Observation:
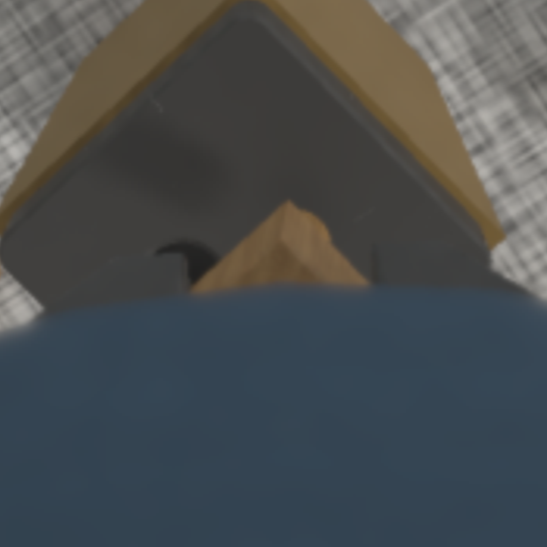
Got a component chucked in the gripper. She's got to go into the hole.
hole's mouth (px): (181, 284)
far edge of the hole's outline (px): (179, 323)
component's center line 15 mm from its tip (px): (288, 278)
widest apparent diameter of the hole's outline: 82 px
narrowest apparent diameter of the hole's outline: 78 px
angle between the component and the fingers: 7.3 deg
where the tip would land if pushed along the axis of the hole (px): (293, 227)
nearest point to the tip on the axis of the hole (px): (178, 302)

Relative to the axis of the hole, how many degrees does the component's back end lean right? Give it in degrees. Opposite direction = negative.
-3.2

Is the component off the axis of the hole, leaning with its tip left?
no

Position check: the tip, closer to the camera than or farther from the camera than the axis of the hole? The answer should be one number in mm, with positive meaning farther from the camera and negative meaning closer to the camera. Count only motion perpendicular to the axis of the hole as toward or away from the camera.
-8.0

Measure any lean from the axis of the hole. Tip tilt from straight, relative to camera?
4.3° away from the camera.

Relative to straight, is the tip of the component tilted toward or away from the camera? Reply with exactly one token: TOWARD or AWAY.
AWAY

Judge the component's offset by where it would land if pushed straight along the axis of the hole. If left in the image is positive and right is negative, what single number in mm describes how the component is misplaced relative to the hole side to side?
-12.6 mm

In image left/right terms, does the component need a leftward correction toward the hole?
Yes
